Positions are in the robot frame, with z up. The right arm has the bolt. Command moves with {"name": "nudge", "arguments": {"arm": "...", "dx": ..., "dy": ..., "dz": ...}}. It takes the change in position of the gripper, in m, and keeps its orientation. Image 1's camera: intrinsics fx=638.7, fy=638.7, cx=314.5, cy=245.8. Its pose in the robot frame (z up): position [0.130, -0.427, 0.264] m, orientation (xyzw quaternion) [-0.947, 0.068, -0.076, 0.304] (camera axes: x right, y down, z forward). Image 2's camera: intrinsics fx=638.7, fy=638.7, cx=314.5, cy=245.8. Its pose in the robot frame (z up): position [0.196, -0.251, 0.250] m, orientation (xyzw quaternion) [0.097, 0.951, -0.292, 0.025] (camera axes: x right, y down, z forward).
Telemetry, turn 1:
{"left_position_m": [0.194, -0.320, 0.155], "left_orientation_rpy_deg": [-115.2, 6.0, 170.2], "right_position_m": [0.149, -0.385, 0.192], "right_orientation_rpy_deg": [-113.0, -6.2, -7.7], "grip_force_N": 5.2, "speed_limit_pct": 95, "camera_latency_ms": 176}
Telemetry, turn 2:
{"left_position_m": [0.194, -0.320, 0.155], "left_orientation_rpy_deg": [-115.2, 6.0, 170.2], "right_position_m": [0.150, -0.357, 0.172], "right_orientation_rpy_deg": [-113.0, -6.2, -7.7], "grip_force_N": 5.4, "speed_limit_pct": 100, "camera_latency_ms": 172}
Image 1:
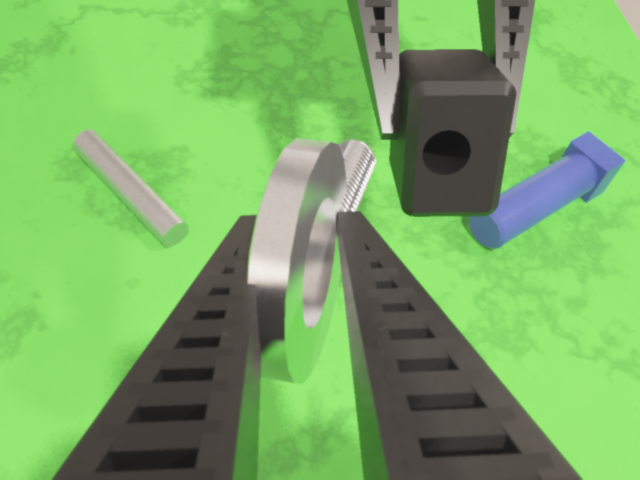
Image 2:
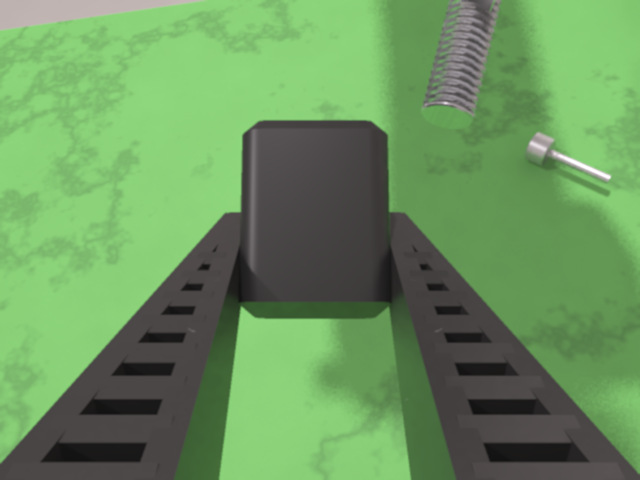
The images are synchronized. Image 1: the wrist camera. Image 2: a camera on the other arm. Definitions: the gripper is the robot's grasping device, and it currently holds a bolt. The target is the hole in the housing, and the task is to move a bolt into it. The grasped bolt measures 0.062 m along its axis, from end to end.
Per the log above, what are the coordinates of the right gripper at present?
[0.150, -0.357, 0.172]

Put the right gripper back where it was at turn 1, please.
{"name": "nudge", "arguments": {"arm": "right", "dx": -0.001, "dy": -0.028, "dz": 0.020}}
